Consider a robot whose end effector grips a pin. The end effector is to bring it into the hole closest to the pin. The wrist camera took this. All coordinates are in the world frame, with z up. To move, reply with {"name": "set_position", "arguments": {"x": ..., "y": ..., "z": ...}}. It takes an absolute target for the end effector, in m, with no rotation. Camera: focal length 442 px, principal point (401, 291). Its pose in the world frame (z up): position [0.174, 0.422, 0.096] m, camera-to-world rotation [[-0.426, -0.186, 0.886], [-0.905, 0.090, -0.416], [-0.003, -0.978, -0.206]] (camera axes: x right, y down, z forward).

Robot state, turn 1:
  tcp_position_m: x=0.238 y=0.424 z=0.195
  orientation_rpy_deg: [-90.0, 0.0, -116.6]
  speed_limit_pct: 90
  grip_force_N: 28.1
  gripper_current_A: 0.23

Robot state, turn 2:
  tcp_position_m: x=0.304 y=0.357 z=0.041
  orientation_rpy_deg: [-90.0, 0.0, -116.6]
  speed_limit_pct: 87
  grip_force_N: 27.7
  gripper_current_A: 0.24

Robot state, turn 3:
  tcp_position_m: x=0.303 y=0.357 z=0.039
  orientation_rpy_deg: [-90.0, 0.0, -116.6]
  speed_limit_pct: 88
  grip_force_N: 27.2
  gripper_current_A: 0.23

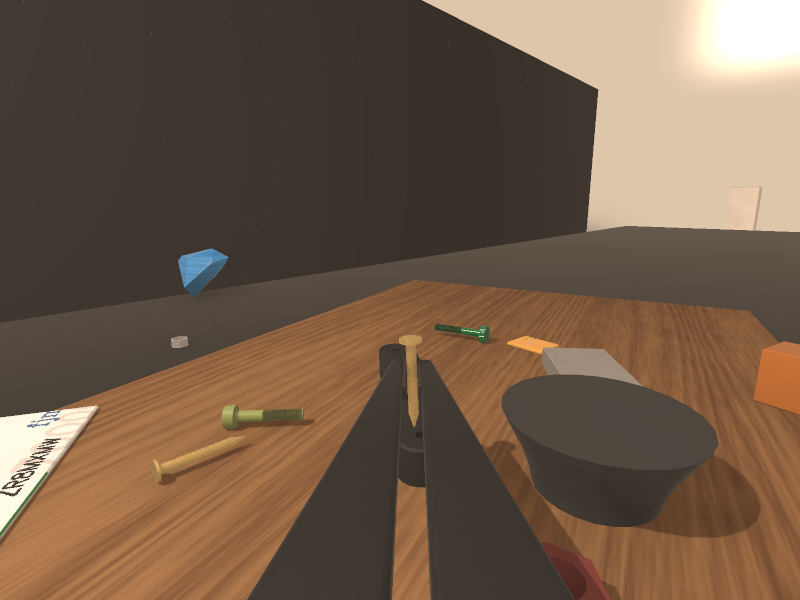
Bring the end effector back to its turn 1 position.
{"name": "set_position", "arguments": {"x": 0.238, "y": 0.424, "z": 0.195}}
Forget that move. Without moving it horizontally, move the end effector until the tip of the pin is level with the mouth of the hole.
{"name": "set_position", "arguments": {"x": 0.303, "y": 0.357, "z": 0.035}}
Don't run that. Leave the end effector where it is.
{"name": "set_position", "arguments": {"x": 0.303, "y": 0.357, "z": 0.039}}
